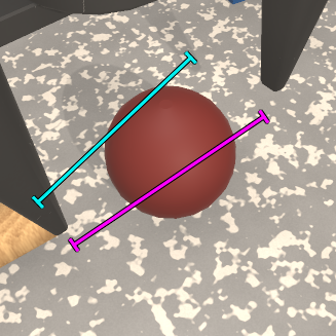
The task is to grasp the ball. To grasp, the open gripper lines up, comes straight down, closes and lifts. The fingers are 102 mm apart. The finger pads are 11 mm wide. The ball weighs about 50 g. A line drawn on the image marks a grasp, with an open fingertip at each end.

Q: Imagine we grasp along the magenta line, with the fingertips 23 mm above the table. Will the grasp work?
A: Yes
